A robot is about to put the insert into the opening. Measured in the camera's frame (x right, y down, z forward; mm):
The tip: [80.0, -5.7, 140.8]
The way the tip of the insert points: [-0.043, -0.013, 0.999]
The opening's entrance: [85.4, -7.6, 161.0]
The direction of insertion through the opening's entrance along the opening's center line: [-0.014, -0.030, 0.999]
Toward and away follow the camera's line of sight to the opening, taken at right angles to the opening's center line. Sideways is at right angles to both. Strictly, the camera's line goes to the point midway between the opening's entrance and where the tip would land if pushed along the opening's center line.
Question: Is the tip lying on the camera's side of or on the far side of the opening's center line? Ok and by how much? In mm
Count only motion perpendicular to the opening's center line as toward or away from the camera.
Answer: 6 mm to the camera's side
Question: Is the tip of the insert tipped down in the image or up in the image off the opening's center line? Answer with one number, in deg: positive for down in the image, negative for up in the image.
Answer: 1
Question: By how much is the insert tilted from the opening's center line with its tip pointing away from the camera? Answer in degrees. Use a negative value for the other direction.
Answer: -2
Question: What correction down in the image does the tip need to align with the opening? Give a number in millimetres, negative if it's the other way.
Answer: -1
